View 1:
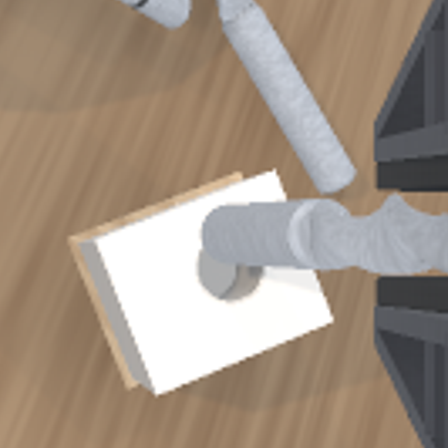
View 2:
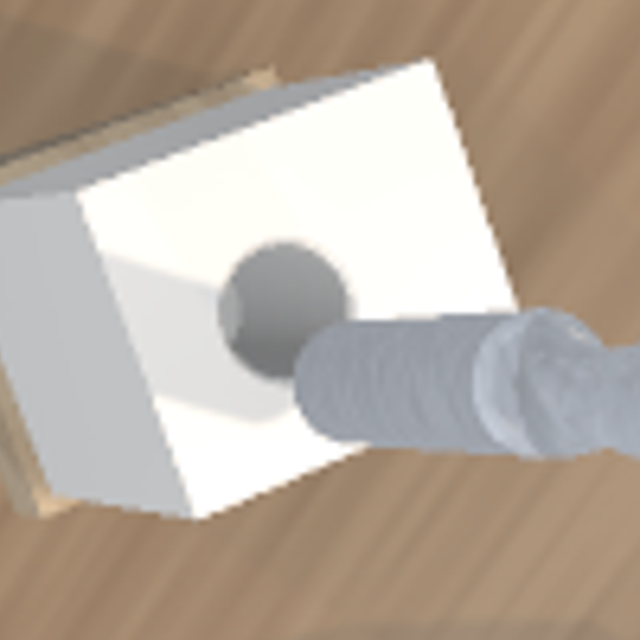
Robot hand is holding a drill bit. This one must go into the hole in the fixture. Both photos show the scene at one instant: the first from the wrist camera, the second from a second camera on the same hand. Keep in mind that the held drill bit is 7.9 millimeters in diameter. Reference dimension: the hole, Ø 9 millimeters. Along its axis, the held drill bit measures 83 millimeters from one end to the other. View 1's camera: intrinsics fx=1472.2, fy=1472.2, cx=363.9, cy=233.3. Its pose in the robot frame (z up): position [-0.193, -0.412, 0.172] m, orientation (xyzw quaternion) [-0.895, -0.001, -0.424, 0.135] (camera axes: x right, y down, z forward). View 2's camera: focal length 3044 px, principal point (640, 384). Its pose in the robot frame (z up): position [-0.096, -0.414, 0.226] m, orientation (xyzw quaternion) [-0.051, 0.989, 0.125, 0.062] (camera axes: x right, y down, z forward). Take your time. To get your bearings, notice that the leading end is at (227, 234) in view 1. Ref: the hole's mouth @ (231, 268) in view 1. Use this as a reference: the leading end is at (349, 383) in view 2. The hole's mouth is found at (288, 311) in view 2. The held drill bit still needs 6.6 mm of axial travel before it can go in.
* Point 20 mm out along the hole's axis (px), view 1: (258, 268)
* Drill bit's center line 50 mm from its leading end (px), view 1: (367, 234)
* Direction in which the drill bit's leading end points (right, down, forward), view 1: [-0.37, 0.00, 0.93]
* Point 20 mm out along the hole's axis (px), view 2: (412, 311)
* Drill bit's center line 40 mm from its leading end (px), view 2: (565, 382)
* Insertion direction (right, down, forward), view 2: [-0.47, -0.02, 0.88]
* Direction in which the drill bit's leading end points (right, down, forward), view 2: [-0.37, 0.00, 0.93]
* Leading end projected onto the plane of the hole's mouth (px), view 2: (310, 381)
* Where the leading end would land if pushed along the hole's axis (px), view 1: (219, 235)
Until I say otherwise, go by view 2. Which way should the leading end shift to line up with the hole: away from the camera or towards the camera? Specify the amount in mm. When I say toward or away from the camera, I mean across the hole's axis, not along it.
Towards, 1.6 mm
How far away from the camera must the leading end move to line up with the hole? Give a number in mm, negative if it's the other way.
-1.6
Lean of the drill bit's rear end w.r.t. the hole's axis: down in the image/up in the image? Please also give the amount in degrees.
Up, 1°
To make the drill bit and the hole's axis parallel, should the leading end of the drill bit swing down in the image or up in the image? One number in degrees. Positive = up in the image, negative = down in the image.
1
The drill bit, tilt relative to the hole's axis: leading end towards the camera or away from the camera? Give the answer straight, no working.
Away
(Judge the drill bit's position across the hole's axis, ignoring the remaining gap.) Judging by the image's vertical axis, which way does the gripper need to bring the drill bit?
Up
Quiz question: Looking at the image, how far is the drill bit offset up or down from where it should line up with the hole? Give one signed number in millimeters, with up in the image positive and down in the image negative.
-4.6 mm
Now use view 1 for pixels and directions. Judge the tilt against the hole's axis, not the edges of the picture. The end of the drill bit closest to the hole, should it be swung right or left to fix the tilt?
It should be swung right.
